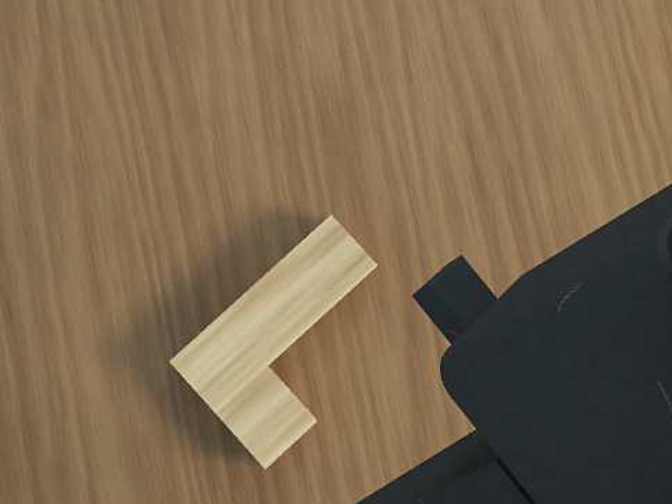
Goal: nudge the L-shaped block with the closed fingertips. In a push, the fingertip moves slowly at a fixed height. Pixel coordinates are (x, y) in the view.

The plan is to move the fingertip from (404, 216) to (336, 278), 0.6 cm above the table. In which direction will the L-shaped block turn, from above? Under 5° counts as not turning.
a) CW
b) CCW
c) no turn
c
